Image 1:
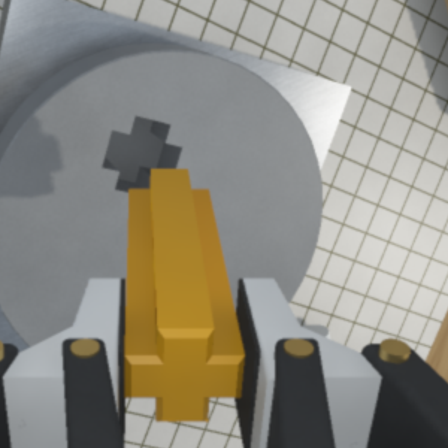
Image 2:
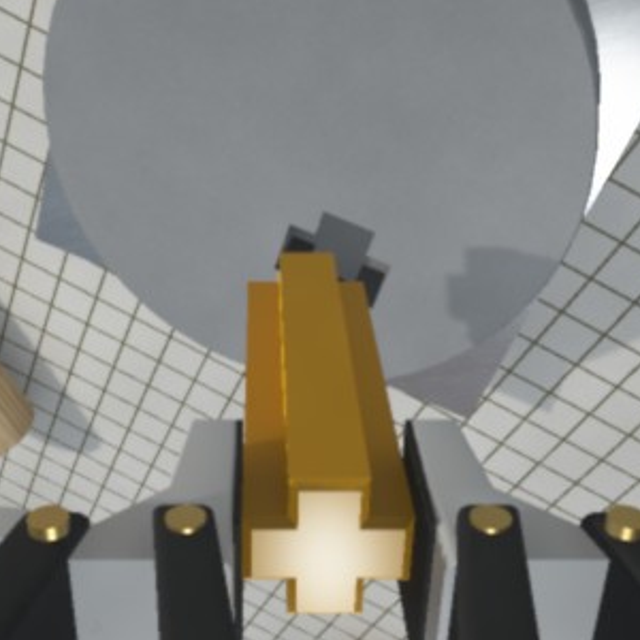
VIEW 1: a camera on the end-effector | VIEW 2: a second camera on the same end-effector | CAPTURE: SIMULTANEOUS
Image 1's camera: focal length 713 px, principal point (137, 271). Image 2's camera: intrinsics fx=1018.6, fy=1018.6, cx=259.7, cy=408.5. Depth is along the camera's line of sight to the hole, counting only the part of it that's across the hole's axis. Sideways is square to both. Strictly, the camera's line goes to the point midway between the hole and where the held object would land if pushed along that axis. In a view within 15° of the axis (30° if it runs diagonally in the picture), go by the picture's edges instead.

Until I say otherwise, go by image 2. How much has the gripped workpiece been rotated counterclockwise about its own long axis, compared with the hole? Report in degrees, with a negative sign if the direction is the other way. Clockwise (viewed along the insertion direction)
18
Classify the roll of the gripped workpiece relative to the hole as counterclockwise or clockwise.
Counterclockwise
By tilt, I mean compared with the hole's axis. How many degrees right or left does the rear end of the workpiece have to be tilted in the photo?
12° left.
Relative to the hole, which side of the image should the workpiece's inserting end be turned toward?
Right
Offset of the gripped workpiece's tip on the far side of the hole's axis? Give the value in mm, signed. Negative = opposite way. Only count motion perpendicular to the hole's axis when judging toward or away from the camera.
-6.1
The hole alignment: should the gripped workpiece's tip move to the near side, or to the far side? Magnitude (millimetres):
Far side, 6.1 mm
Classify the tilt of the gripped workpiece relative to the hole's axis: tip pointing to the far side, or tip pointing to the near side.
Far side
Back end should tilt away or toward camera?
away
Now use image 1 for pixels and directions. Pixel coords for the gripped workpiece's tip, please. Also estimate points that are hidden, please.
(168, 203)
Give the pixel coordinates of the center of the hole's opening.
(142, 157)
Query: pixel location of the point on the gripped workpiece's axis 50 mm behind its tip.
(177, 301)
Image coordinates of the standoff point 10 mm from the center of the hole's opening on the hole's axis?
(152, 165)
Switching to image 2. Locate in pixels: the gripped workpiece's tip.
(304, 303)
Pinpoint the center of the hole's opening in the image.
(331, 267)
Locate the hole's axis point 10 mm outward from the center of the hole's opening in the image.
(321, 289)
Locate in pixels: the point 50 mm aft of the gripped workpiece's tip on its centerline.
(317, 441)
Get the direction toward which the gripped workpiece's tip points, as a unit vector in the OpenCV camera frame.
[0.00, -0.50, 0.86]
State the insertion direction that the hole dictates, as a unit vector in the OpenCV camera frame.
[0.27, -0.57, 0.77]
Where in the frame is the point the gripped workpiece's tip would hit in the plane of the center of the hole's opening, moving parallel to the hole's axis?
(334, 240)
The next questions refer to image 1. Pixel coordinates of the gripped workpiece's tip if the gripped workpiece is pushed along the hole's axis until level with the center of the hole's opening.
(141, 177)
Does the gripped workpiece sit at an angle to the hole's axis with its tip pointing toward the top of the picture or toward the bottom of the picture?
Up
